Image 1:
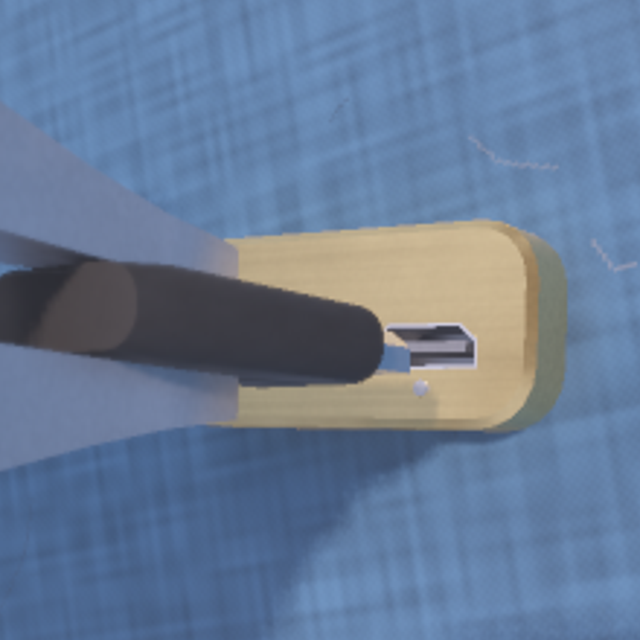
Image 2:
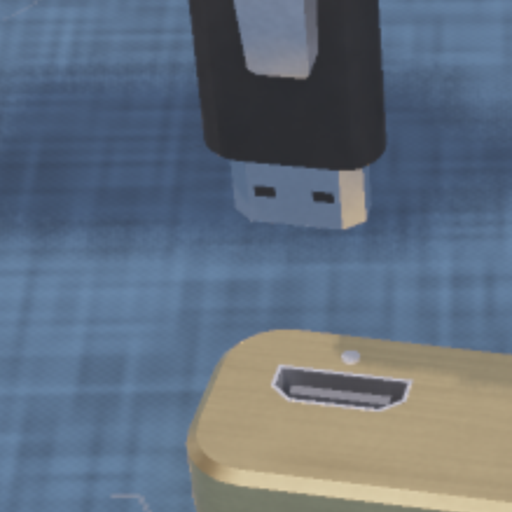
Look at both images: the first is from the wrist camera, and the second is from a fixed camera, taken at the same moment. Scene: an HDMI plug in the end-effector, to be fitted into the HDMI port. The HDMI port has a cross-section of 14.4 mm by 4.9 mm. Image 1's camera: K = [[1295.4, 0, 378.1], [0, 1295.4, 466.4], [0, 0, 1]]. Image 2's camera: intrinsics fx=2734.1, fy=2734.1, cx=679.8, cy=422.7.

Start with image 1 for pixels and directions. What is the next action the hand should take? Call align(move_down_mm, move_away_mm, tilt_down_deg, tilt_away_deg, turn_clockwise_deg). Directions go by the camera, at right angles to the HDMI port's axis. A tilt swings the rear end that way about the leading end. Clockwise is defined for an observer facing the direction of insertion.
align(-2.4, 3.9, 0, 0, 2)
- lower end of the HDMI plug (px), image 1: (354, 355)
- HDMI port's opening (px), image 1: (422, 346)
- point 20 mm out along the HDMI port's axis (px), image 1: (336, 330)
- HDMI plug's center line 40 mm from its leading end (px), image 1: (97, 315)
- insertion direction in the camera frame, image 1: [0.51, 0.01, 0.86]
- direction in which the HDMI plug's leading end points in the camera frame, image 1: [0.51, 0.01, 0.86]
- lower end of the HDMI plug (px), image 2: (301, 213)
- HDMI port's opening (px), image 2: (339, 389)
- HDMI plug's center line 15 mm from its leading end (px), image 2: (291, 97)
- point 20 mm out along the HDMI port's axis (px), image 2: (327, 247)
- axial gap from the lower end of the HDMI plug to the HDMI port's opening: 21.7 mm
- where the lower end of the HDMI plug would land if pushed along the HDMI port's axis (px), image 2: (315, 368)
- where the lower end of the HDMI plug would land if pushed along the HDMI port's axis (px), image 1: (446, 369)
